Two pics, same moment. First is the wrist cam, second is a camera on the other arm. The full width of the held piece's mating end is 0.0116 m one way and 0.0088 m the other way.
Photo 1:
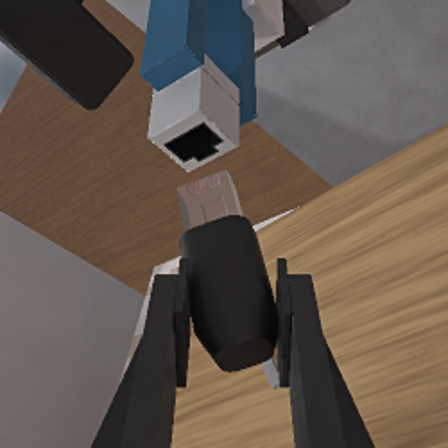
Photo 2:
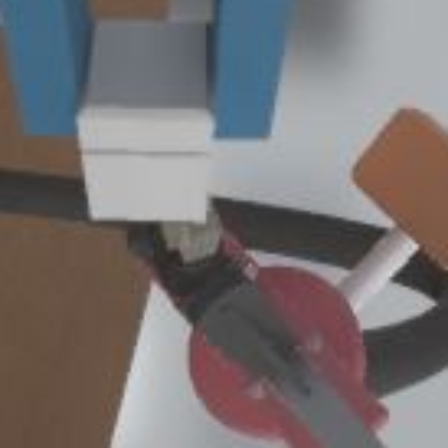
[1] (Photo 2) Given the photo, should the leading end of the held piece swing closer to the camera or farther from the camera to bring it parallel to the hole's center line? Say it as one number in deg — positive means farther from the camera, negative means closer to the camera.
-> 11.1
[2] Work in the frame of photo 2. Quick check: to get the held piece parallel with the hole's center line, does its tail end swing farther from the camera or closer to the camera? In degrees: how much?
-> 11.1 deg closer
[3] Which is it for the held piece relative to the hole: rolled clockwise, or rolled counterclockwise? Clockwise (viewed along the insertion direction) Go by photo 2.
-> clockwise
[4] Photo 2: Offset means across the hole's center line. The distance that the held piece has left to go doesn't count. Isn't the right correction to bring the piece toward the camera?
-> Yes
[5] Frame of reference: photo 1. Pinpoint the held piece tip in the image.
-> [206, 187]
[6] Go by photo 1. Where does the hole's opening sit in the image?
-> [193, 143]
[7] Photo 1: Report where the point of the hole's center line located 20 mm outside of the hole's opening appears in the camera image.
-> [190, 202]
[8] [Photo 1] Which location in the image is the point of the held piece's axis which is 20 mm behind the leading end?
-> [222, 257]
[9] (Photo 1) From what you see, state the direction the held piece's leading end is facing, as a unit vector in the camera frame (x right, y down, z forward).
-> [-0.19, -0.66, 0.72]
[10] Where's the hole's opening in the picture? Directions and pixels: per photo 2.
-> [150, 173]
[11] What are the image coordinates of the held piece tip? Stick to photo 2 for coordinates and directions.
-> [196, 206]
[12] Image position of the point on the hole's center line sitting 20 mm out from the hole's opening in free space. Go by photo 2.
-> [152, 240]
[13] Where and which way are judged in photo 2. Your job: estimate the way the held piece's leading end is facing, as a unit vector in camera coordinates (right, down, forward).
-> [0.04, -0.52, -0.86]
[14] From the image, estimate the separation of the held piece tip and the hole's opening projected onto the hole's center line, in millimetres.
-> 27.0
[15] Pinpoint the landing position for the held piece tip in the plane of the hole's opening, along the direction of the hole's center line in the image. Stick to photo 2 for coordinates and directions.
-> [202, 115]
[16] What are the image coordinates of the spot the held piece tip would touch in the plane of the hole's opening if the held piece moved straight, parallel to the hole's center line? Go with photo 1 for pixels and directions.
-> [209, 104]
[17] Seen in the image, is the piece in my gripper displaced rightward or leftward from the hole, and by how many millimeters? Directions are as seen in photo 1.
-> Rightward, 3.6 mm
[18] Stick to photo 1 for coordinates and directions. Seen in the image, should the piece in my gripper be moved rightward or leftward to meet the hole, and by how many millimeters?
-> Leftward, 3.6 mm
